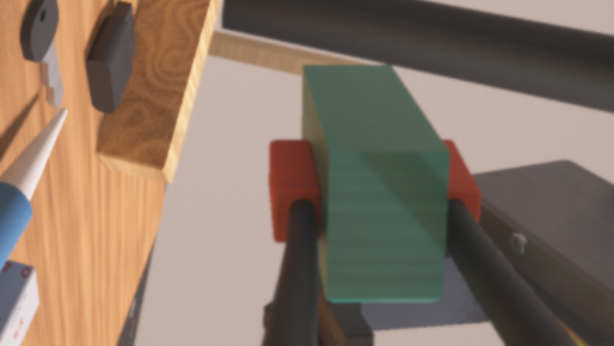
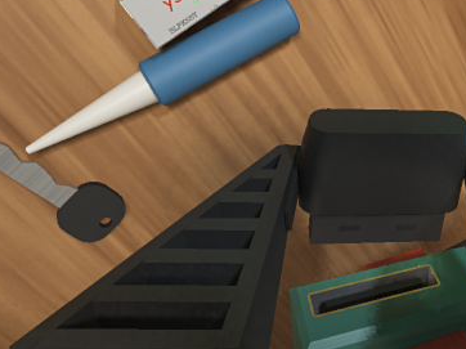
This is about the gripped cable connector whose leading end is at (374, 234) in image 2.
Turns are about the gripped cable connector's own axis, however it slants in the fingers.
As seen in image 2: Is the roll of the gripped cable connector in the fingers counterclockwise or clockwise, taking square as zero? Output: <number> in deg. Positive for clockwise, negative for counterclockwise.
-9

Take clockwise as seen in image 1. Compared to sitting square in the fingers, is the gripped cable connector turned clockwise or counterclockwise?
clockwise

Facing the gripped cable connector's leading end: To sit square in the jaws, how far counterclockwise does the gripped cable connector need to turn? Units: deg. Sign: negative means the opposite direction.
+9
